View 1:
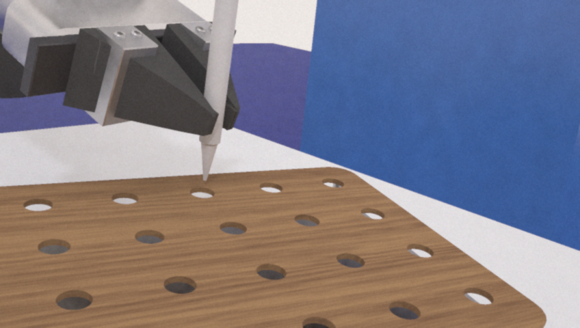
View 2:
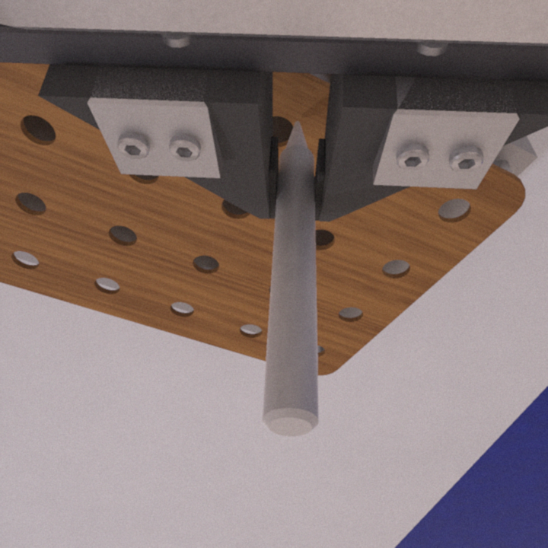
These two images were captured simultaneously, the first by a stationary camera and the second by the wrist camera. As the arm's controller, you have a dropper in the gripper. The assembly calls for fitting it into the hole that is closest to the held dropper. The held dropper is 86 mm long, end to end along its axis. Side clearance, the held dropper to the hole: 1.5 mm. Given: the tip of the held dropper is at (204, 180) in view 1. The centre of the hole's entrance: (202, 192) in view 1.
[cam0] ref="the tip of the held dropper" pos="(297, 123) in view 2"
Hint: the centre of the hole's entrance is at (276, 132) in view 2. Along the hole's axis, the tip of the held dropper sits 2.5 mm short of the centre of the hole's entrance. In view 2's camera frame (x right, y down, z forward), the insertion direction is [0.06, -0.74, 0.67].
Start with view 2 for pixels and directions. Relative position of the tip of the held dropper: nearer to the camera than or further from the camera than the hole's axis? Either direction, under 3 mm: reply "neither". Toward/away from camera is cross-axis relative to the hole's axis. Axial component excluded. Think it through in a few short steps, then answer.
View 2: leading end at (297, 123), hole at (276, 132)
View 1: leading end at (204, 180), hole at (202, 192)
Let g be the gap along the axis, d the offset away from view 2's camera, and s the offset to the right in view 2
s ≈ 5.5 mm
In view 2 it looks -2.8 mm out along the axis: 0.53 g + 0.85 d - 0.03 s = -2.8
In view 1 it looks 5.2 mm out along the axis: 0.91 g - 0.29 d + 0.29 s = 5.2
Solving: g = 2.5 mm, d = -4.6 mm
Answer: Nearer
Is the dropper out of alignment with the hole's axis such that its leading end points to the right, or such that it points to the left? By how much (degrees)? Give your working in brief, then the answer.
Leading end at (297, 123)
50 mm back along its center line: (294, 256)
If it were straight, that would be at (290, 255)
The difference has a component of 4.0 px to the right
At about 4.95 px/mm, that's 4.0 / 4.95 = 0.8 mm
Its back end leans asin(0.8 / 50) = 1° that way, so its leading end points to the left
Answer: Left, 1 deg
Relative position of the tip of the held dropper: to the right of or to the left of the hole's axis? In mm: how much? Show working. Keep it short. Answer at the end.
Leading end at (297, 123), hole at (276, 132)
Gap along the axis ≈ 2.5 mm
Pushed straight in, it lands at (297, 118)
Its miss has a component of 19.7 px to the right
Scale that way ≈ 3.6 px/mm
Offset = 19.7 / 3.6 = 5.5 mm
Answer: Right, 5.5 mm
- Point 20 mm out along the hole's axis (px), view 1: (207, 145)
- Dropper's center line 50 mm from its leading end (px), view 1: (219, 60)
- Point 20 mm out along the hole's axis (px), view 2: (272, 175)
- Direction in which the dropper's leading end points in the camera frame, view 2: [0.05, -0.74, 0.67]
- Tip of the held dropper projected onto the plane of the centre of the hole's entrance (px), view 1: (204, 185)
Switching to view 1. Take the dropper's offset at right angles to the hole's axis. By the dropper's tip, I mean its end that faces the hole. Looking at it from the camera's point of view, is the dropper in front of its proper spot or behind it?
behind
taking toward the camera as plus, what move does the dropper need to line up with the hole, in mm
+7.2 mm
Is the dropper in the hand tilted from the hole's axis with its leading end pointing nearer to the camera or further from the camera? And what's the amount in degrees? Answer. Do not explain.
Nearer, 1 deg
